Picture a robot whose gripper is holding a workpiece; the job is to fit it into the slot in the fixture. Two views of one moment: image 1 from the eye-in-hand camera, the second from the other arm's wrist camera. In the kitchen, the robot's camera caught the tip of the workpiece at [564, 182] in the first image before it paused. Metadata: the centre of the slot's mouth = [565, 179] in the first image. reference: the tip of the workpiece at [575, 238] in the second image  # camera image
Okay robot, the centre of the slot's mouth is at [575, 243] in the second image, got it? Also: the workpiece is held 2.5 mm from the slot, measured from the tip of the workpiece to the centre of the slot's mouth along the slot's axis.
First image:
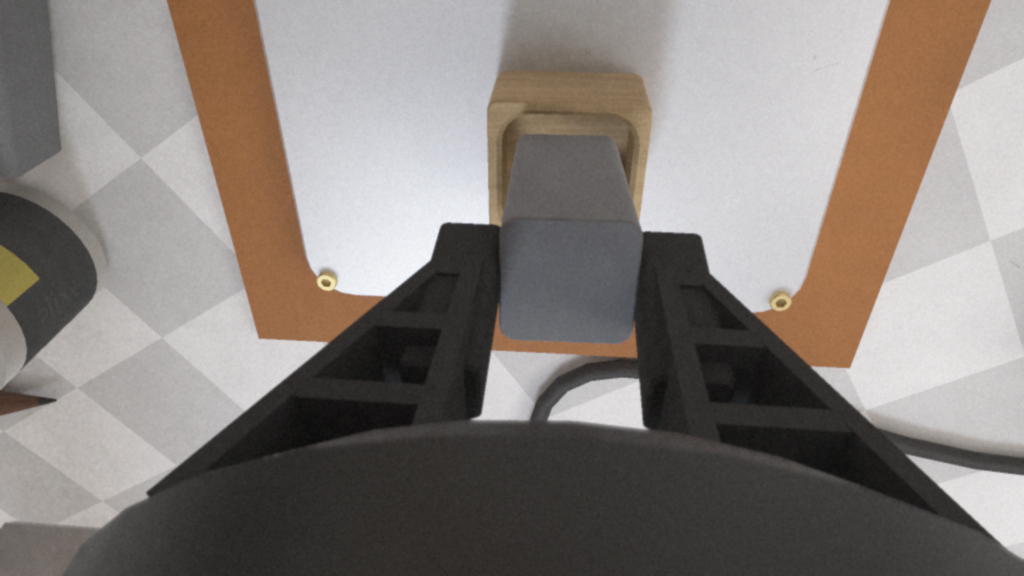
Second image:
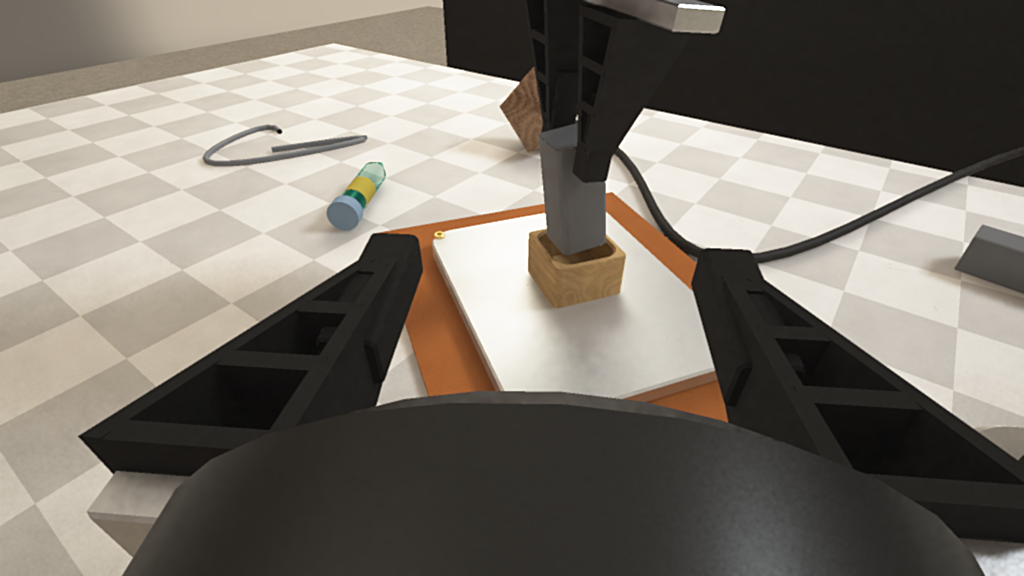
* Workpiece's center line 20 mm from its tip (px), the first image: [565, 218]
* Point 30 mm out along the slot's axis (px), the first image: [564, 253]
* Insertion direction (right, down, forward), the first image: [0.07, -0.56, 0.82]
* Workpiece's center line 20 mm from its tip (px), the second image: [574, 197]
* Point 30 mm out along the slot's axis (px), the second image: [581, 179]
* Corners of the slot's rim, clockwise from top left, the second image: [535, 233], [589, 223], [619, 253], [560, 265]
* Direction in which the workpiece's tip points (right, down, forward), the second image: [0.11, 0.78, 0.62]
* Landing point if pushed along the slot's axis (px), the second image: [575, 243]
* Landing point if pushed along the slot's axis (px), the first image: [564, 177]

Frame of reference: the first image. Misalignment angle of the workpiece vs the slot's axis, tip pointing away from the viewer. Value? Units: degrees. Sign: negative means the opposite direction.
7

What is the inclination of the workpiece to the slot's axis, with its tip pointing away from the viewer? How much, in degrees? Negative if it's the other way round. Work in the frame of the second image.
3
